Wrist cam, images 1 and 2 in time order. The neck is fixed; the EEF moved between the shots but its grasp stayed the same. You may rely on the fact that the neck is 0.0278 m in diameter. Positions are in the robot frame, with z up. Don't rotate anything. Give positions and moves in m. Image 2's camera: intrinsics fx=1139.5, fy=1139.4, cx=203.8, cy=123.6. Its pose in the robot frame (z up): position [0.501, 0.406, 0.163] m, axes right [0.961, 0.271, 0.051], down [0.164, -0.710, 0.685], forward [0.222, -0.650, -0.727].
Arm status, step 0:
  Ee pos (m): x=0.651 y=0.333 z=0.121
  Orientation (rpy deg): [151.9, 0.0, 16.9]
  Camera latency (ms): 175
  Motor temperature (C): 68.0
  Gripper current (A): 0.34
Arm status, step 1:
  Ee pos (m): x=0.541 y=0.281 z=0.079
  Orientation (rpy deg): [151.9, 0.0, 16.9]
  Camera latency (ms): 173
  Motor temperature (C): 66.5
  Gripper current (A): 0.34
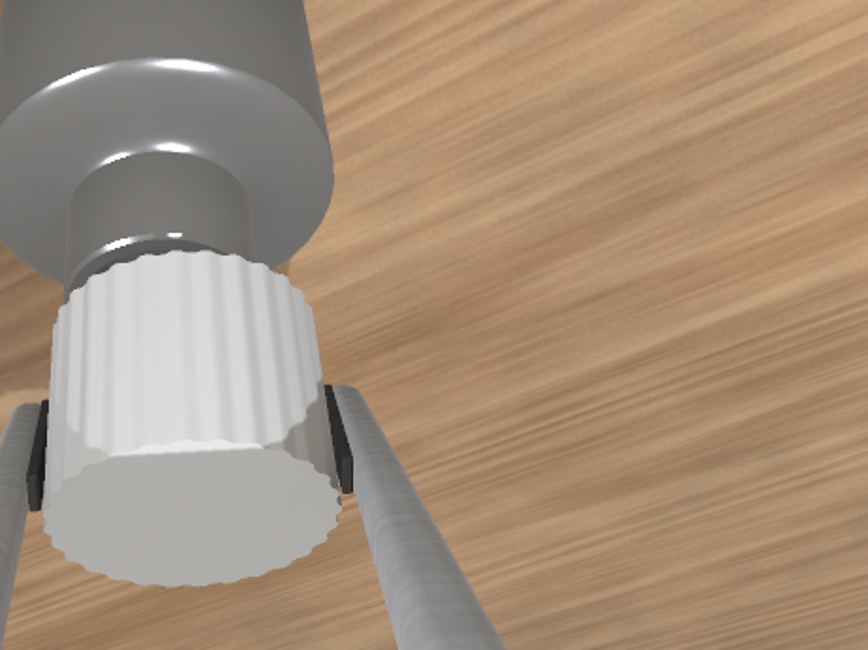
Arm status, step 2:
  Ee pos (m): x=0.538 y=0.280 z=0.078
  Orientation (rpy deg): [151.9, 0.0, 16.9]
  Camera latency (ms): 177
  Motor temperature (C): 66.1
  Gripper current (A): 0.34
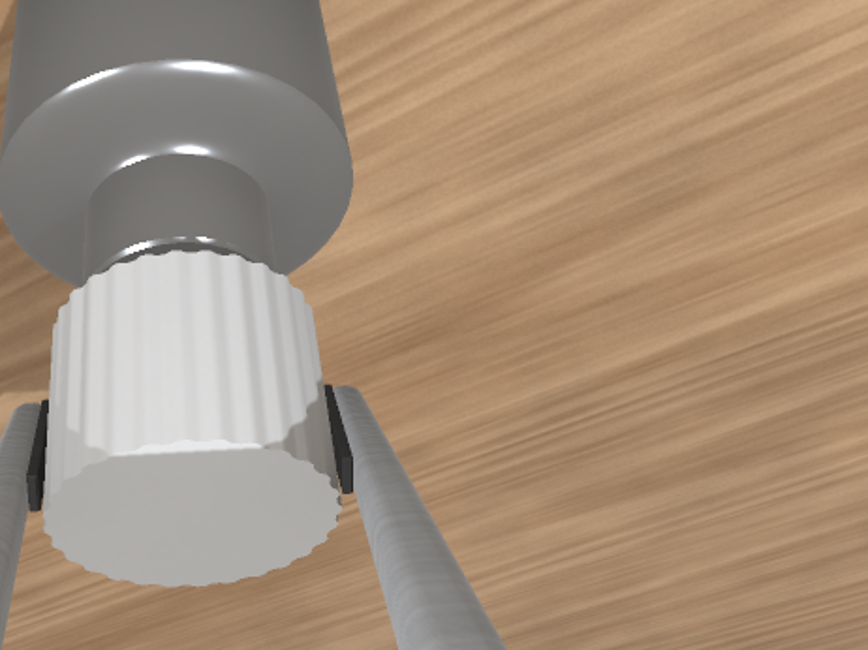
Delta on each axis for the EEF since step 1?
x=-0.003 y=-0.001 z=-0.001
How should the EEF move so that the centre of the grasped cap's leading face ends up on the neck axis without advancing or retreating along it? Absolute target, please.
x=0.538 y=0.280 z=0.078
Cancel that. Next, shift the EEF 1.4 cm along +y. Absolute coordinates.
x=0.538 y=0.294 z=0.078
